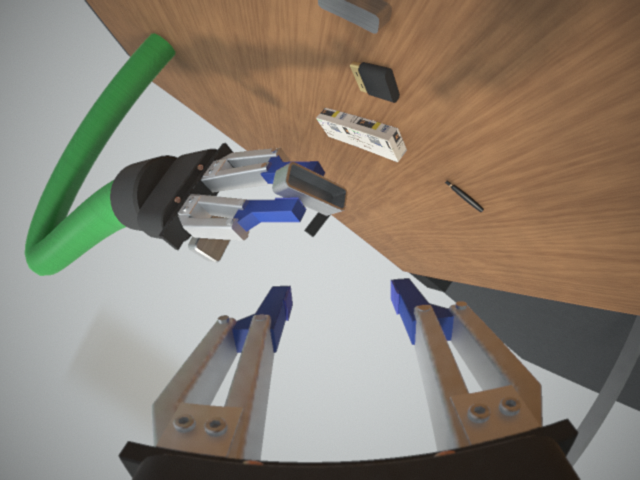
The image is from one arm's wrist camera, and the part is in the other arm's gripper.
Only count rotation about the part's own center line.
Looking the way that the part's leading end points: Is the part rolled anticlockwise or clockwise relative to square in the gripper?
Clockwise

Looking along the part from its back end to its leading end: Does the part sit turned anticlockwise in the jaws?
No
